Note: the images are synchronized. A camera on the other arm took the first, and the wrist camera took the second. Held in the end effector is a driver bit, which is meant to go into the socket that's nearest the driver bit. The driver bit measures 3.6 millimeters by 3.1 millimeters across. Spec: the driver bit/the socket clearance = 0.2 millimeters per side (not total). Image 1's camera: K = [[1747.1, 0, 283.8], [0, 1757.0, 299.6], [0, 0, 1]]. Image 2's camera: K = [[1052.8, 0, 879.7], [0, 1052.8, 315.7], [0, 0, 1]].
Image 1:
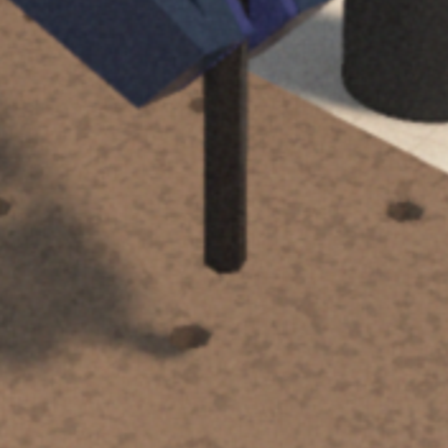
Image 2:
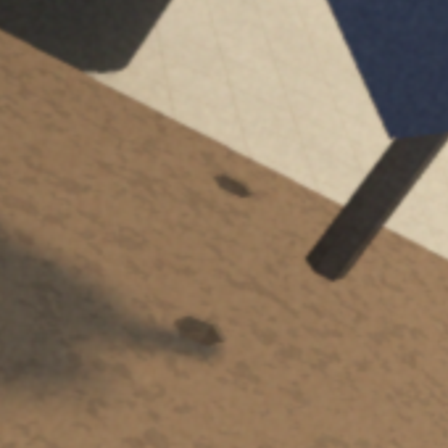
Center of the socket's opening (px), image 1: x=189, y=334
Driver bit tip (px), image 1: x=225, y=264
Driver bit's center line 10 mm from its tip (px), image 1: x=225, y=161
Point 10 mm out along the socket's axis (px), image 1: x=185, y=241
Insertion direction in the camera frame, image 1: [0.00, 0.80, 0.60]
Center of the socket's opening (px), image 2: x=199, y=328
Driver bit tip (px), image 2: x=323, y=270
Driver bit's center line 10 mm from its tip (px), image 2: x=388, y=183
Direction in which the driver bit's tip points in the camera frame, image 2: [-0.65, 0.74, 0.17]
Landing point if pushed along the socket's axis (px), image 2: x=260, y=353
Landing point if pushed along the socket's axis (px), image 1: x=227, y=360

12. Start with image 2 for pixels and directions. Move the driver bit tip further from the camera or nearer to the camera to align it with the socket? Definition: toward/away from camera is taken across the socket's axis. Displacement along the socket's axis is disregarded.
Nearer

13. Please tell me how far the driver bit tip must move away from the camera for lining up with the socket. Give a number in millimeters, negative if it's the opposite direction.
-1.1

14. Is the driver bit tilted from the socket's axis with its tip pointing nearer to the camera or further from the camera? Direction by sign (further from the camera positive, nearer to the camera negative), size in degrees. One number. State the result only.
-1.7

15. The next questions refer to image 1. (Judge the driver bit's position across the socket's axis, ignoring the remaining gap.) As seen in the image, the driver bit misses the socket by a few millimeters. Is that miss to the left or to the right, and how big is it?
To the right, 3.3 mm

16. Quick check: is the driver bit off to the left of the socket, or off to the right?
It's off to the right.
